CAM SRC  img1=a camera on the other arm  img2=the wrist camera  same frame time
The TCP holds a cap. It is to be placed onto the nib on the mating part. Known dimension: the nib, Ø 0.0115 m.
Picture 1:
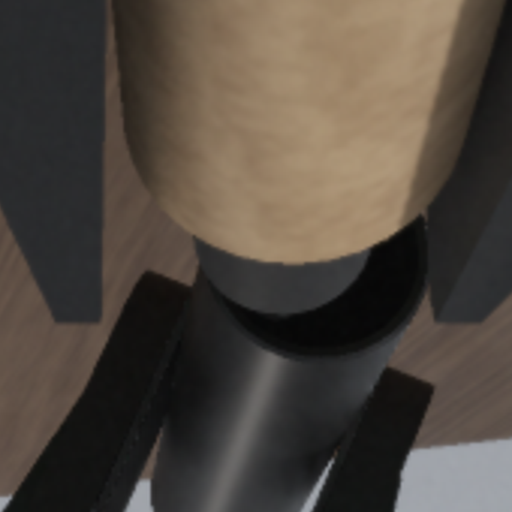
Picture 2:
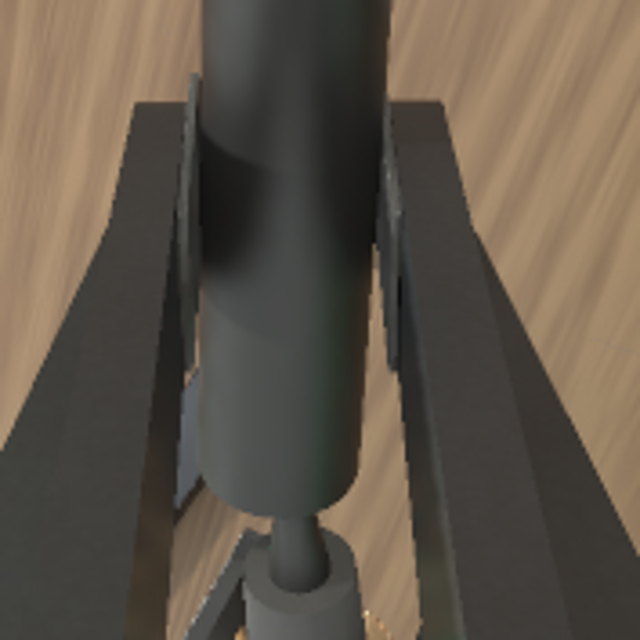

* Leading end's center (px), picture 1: (318, 251)
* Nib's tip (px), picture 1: (276, 294)
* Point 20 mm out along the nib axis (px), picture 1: (265, 410)
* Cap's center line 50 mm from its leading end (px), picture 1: (230, 477)
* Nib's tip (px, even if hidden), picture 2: (293, 499)
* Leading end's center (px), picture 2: (278, 458)
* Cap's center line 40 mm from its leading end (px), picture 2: (292, 84)
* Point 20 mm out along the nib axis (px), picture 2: (275, 323)
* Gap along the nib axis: 0.9 mm
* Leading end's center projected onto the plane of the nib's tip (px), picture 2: (279, 466)
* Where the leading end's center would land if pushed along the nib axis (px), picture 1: (319, 245)
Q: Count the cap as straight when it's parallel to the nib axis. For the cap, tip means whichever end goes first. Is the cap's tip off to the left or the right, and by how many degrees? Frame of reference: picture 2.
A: The left, 6.1°
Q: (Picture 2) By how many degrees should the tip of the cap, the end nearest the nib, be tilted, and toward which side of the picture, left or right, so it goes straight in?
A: 6.1° to the right
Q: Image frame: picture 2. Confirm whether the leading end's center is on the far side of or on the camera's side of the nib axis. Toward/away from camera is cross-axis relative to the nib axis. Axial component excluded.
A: Far side
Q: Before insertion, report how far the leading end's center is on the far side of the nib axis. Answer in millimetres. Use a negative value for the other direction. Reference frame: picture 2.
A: +4.2
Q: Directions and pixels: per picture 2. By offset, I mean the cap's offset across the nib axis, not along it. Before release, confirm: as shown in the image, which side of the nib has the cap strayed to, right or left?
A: Left
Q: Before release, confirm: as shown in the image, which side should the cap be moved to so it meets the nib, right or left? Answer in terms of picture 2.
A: Right
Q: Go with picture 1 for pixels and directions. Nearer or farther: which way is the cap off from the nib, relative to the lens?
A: Farther
